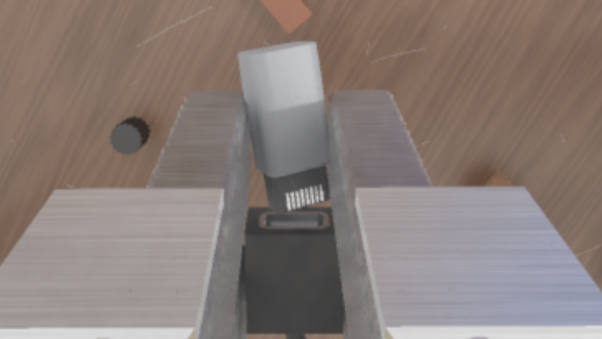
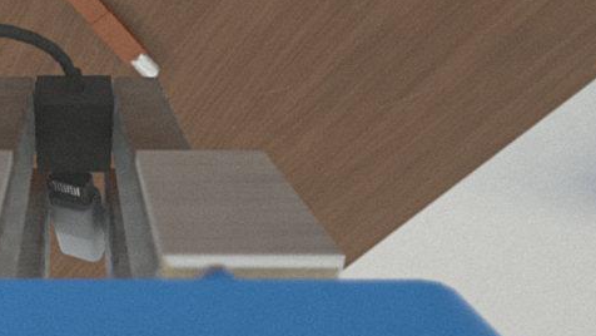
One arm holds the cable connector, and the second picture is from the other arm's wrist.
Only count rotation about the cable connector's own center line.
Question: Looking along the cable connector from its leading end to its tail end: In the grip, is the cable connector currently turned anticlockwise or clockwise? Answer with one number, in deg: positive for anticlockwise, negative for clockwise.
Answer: -25
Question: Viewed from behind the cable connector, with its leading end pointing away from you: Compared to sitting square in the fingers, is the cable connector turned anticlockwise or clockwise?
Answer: Anticlockwise
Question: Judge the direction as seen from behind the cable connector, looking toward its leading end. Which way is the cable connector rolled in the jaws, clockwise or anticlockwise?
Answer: Anticlockwise
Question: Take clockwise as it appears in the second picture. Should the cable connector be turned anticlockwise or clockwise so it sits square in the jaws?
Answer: Anticlockwise
